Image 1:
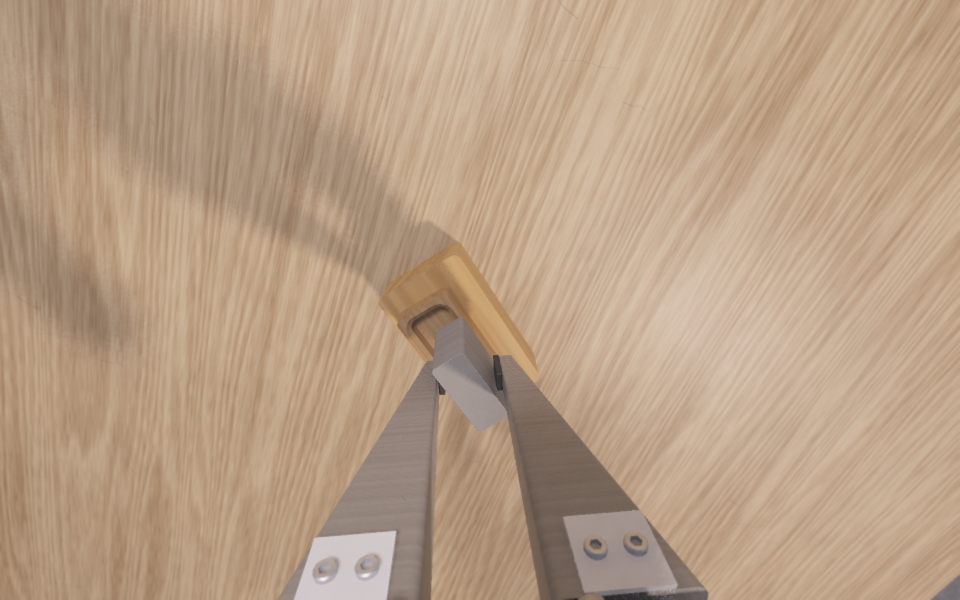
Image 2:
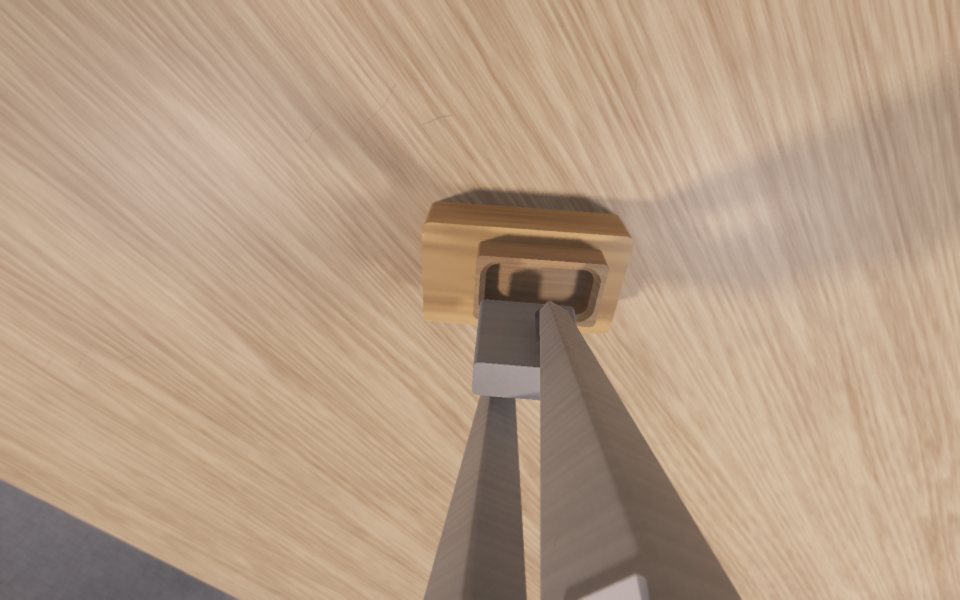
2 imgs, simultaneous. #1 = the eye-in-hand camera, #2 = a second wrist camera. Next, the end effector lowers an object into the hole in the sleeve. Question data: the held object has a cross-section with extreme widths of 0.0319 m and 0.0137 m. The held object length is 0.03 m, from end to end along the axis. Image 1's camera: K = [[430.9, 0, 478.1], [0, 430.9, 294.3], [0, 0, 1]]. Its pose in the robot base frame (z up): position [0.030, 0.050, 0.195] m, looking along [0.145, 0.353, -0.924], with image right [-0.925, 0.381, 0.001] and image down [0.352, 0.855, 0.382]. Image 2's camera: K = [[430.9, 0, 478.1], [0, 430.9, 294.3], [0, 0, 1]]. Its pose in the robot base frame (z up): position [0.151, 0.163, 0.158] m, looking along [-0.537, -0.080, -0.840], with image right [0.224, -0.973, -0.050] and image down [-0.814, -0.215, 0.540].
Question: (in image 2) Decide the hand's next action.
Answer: Tilt the object's back end 3 deg toward the viewer, pivoting on its leading end. Shift the object 5 mm to the right and 7 mm toward the viewer. Then guide it straight in.
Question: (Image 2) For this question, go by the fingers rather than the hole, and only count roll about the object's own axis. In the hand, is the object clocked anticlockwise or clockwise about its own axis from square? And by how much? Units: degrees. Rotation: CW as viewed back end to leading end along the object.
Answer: 29 deg anticlockwise
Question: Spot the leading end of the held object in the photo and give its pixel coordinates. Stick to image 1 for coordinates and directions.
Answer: (468, 352)
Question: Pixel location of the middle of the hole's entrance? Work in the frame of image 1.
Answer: (449, 348)
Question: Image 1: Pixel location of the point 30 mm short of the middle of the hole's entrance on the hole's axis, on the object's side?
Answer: (444, 388)
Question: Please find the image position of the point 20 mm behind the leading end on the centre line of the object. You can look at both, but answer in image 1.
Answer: (470, 378)
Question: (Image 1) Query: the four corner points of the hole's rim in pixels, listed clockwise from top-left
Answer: (406, 326), (443, 304), (490, 369), (454, 388)
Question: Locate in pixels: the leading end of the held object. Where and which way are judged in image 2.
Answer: (525, 318)
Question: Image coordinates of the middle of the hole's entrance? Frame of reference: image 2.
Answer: (538, 293)
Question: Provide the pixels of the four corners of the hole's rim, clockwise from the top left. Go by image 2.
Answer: (486, 265), (597, 273), (586, 318), (483, 311)
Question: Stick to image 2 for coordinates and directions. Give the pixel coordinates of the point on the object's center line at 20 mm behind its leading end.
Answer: (526, 358)
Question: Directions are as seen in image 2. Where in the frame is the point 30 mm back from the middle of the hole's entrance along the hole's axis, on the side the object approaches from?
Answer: (545, 349)
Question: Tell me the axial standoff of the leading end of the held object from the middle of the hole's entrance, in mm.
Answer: 5
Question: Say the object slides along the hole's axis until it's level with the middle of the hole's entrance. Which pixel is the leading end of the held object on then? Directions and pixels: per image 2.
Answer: (524, 310)
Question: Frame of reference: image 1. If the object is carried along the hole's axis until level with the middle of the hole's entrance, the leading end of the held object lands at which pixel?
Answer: (468, 346)
